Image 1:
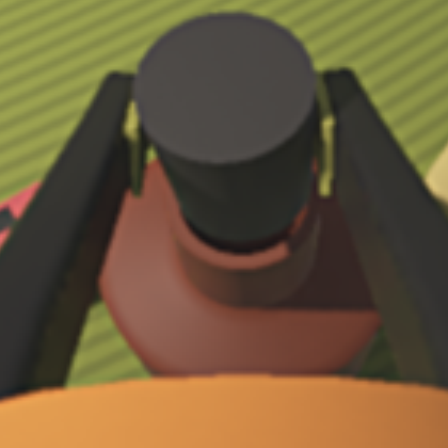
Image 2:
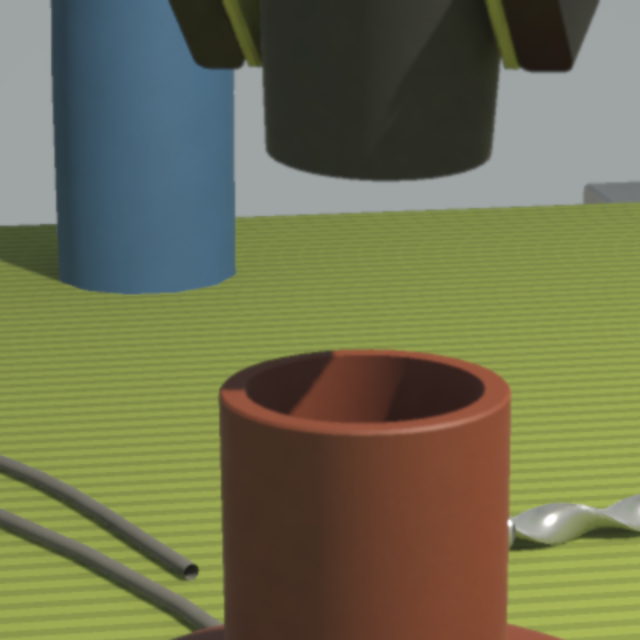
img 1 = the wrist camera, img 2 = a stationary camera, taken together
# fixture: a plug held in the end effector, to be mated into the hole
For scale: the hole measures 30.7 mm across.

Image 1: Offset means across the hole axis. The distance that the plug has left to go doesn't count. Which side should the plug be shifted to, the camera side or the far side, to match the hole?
The far side, 8 mm.
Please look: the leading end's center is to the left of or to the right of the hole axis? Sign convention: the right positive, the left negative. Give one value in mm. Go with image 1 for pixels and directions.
0
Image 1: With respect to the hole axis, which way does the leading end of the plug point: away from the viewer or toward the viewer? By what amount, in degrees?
toward, 5°
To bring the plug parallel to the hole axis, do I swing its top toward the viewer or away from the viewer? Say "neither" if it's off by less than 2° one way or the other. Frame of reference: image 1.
toward
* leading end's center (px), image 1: (243, 179)
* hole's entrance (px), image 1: (242, 196)
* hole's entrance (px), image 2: (364, 387)
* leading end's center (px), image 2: (378, 149)
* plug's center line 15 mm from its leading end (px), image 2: (381, 31)
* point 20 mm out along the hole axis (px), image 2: (364, 233)
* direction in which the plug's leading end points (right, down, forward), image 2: [-0.02, 0.92, 0.39]
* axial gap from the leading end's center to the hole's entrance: 29 mm
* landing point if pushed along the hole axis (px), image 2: (378, 371)
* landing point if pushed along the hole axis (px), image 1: (247, 225)
